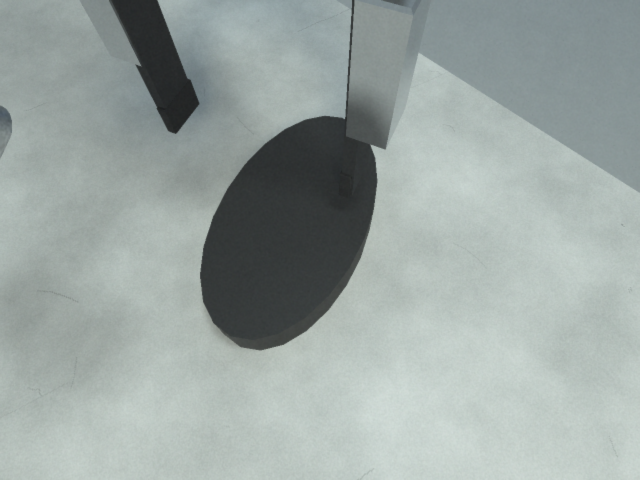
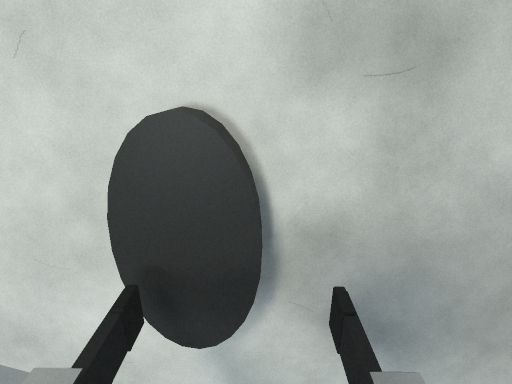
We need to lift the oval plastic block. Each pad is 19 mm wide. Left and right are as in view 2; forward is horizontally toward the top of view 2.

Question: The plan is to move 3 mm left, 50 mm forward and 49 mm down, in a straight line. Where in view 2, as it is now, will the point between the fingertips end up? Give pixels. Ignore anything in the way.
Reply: (235, 171)

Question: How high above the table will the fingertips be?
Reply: -13 mm

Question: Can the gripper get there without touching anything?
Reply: No.
